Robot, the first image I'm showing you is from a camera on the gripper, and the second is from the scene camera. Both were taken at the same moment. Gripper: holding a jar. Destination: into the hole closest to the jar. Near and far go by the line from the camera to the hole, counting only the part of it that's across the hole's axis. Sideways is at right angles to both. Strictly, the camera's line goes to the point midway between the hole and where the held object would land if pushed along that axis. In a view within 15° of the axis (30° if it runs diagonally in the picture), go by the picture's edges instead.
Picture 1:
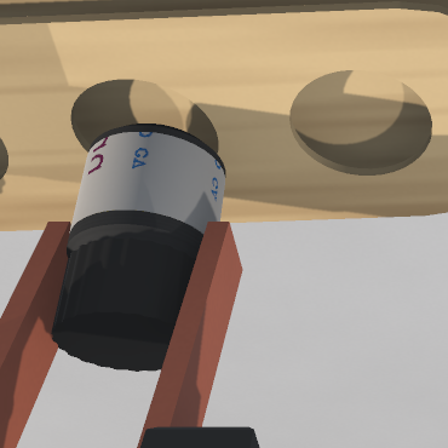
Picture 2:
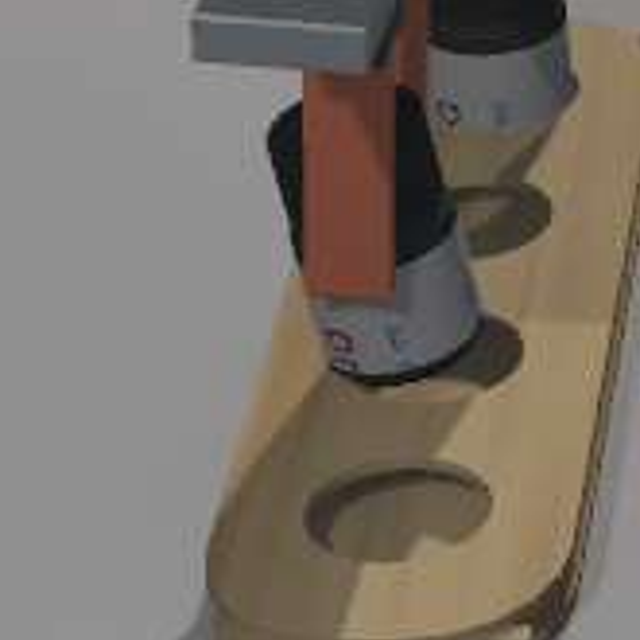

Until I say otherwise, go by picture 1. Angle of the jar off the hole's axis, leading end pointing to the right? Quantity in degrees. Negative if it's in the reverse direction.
-5

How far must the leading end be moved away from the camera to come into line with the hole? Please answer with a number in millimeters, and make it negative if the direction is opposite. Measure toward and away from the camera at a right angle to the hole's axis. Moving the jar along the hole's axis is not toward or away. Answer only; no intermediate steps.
-1.7

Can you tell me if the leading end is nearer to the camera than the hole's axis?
no

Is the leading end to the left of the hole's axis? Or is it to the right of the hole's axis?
right

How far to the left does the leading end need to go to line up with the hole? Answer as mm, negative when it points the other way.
3.1

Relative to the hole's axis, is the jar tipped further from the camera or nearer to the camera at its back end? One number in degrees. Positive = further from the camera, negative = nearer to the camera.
7

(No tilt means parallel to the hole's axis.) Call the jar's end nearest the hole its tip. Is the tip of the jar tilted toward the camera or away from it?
toward
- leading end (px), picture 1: x=160, y=156
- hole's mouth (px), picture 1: x=146, y=134
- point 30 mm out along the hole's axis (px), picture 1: x=100, y=277
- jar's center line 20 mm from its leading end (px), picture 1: x=141, y=259
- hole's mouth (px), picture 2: x=435, y=355
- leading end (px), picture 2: x=409, y=348
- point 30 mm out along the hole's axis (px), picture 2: x=413, y=154
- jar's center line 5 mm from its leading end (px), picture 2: x=399, y=316
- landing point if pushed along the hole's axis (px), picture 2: x=410, y=363
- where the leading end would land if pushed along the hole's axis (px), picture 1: x=163, y=147
